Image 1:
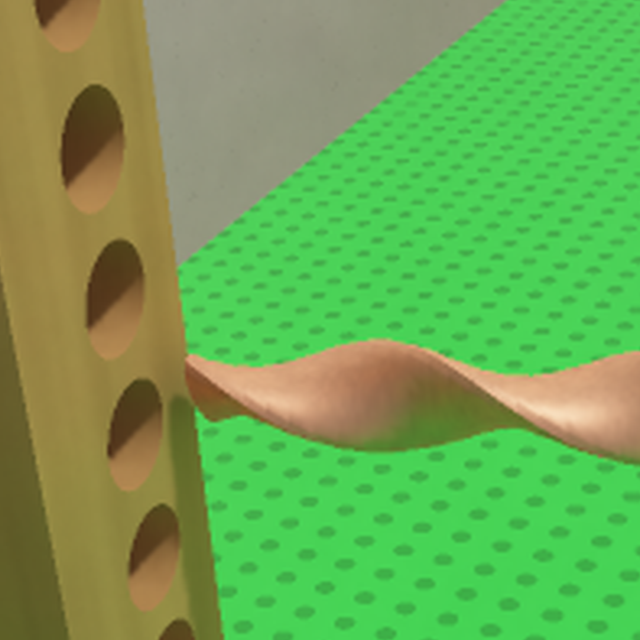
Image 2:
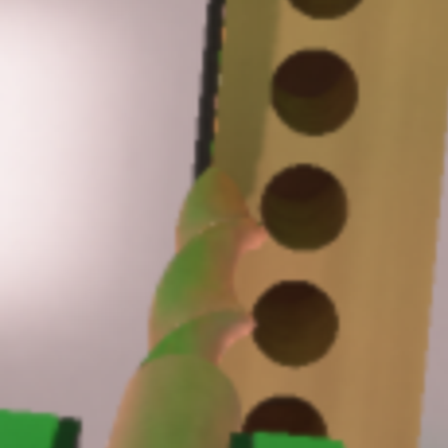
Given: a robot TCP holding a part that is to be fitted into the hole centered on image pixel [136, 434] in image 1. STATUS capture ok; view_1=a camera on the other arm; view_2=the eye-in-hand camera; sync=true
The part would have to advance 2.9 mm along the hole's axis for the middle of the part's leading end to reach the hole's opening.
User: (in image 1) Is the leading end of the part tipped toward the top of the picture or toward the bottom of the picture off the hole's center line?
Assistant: down
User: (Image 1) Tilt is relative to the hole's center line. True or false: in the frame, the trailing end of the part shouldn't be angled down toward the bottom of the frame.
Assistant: False
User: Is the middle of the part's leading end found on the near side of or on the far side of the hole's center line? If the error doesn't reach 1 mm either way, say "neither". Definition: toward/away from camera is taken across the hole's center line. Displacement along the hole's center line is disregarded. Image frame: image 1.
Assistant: far side
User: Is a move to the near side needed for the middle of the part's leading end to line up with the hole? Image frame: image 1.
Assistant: yes
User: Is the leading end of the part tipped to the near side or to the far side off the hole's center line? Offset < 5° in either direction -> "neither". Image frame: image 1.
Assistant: neither
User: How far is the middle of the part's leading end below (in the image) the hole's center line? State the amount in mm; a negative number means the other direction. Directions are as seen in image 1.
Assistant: -6
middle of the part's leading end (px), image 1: (204, 389)
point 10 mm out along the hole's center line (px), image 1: (219, 448)
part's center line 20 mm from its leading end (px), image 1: (374, 396)
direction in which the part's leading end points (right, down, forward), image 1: [-0.89, -0.07, 0.45]
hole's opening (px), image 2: (304, 207)
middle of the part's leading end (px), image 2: (226, 206)
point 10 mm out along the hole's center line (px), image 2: (307, 226)
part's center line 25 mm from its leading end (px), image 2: (212, 270)
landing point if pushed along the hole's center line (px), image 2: (226, 201)
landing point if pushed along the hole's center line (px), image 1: (180, 385)
